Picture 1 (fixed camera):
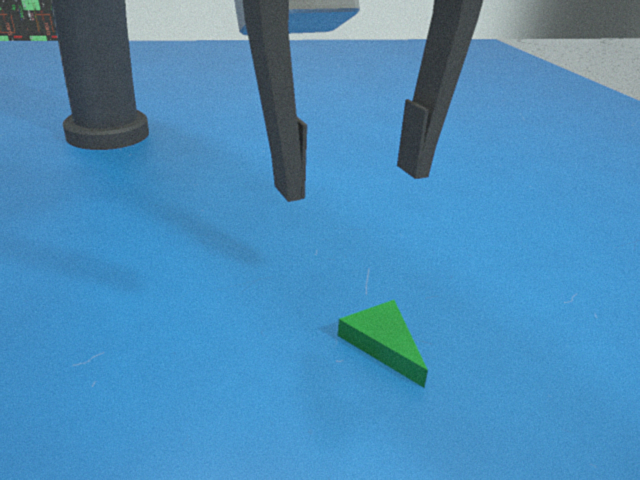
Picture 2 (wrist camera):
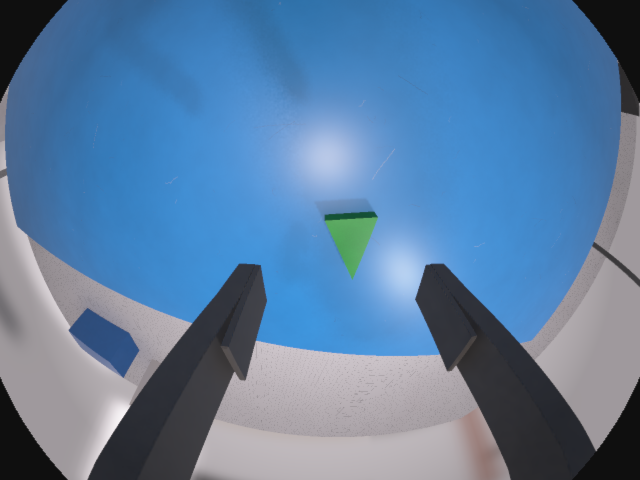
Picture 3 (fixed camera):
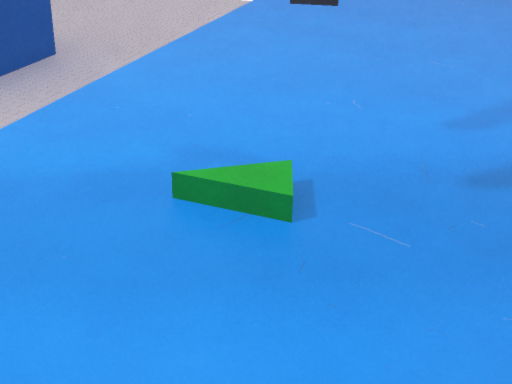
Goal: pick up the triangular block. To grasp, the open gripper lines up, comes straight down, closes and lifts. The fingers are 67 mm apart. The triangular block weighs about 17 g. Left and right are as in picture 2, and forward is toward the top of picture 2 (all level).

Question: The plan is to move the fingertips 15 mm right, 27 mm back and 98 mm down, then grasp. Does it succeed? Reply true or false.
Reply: true
